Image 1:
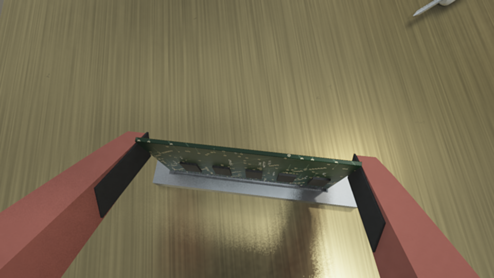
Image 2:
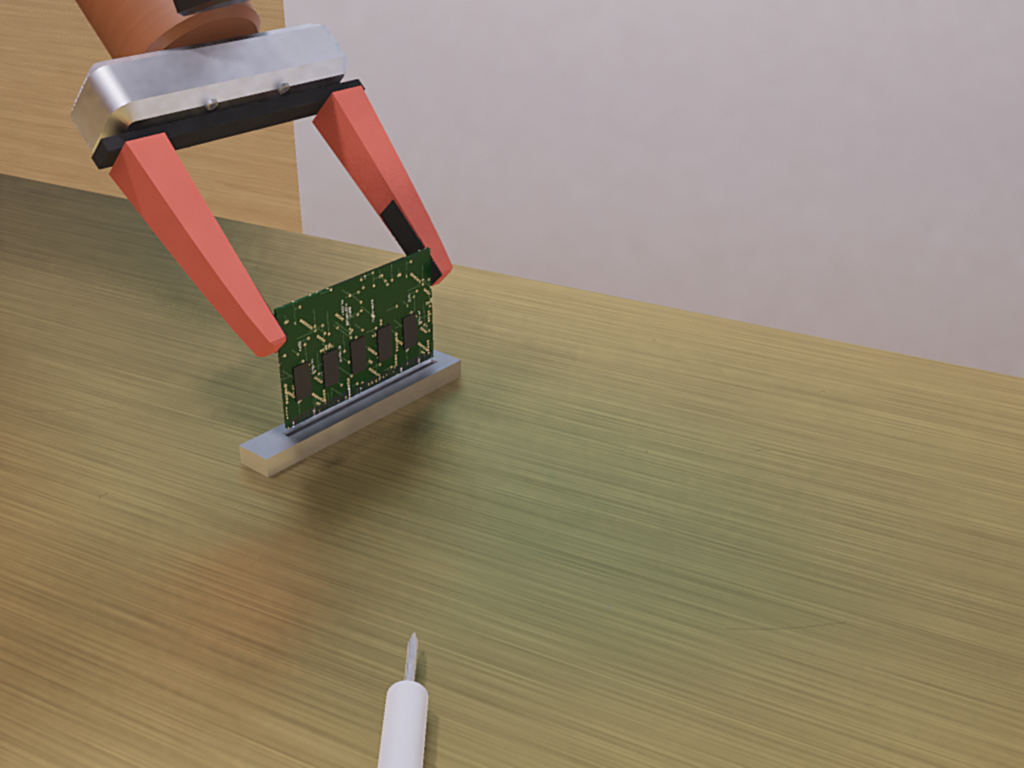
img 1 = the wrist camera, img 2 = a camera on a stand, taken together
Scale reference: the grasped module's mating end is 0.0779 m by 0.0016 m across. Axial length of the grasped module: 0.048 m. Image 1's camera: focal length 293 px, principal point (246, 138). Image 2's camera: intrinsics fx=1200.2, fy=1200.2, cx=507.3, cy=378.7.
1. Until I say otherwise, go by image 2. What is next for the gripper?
It's lined up and straight, so slide it straight in.
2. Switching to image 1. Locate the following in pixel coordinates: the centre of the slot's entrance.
(247, 179)
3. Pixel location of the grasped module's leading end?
(248, 178)
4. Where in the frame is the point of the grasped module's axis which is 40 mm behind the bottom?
(246, 157)
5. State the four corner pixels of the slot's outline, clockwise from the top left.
(173, 168), (325, 185), (324, 190), (172, 173)
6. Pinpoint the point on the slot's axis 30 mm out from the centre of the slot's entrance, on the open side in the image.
(246, 165)
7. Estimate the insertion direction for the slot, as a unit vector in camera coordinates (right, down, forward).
[0.02, 0.32, 0.95]
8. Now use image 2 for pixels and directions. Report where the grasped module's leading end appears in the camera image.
(363, 390)
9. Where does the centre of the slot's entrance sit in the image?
(364, 395)
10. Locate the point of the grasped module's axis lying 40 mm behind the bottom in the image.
(357, 295)
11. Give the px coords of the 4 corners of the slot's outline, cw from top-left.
(286, 432), (429, 360), (434, 362), (290, 434)
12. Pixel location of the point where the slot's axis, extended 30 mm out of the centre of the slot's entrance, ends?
(359, 325)
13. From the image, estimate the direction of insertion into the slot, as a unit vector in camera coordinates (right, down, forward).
[0.00, 0.89, 0.46]
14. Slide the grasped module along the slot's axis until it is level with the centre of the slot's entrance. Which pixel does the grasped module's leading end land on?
(363, 396)
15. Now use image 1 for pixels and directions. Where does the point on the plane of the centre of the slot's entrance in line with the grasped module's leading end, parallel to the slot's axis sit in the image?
(248, 179)
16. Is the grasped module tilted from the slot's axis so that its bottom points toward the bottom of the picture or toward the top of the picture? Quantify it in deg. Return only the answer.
0 degrees
